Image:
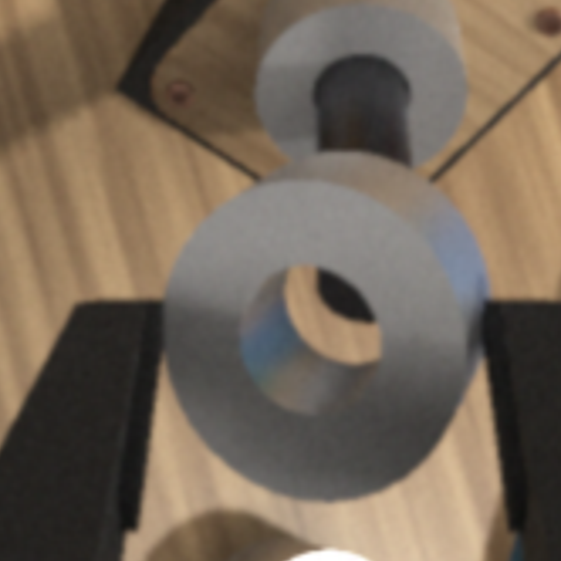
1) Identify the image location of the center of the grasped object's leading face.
[349, 295]
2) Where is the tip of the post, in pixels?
[369, 282]
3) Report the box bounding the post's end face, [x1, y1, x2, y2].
[315, 239, 423, 323]
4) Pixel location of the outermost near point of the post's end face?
[368, 239]
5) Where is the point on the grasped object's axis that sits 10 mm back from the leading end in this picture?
[325, 321]
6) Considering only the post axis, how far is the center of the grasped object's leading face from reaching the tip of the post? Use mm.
16.6 mm
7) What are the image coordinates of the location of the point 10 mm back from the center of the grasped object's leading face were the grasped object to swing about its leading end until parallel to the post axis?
[351, 362]
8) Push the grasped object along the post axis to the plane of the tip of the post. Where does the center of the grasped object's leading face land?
[347, 199]
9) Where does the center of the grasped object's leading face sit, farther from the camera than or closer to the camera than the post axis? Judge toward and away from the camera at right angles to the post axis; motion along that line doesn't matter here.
closer
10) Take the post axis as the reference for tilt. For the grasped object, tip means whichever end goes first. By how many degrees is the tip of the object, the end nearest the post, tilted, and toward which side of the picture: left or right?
15° to the right
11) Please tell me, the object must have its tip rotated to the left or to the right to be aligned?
To the left.
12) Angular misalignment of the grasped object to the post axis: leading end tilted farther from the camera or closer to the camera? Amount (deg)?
27 deg farther
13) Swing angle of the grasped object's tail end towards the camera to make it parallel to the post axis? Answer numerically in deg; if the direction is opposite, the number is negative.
-27
